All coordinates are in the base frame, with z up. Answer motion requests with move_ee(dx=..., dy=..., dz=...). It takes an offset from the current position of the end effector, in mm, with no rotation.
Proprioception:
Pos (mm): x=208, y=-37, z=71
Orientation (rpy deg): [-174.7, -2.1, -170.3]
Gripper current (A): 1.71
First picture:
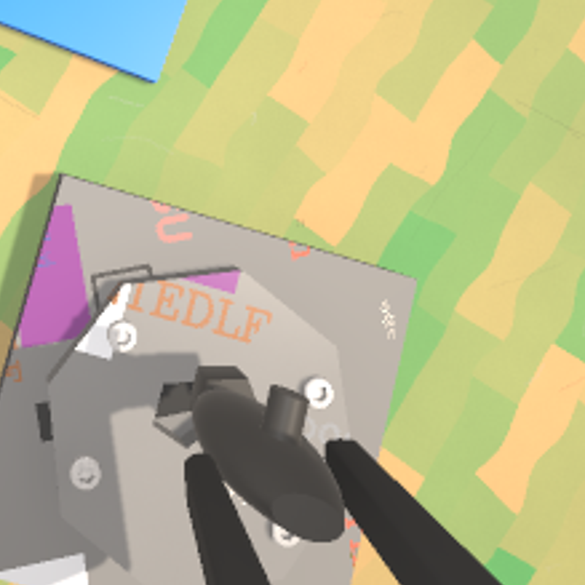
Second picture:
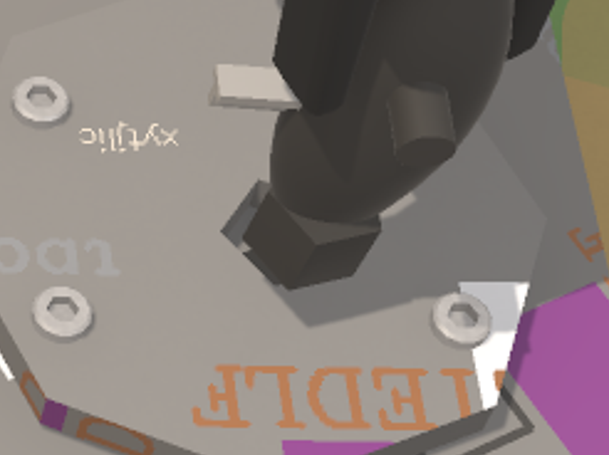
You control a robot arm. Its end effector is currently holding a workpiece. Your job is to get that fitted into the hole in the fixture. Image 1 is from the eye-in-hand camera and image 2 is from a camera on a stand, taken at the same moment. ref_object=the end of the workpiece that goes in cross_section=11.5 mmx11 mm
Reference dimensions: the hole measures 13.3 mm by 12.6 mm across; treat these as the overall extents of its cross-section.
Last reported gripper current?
1.71 A

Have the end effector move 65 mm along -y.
move_ee(dx=0, dy=-65, dz=0)
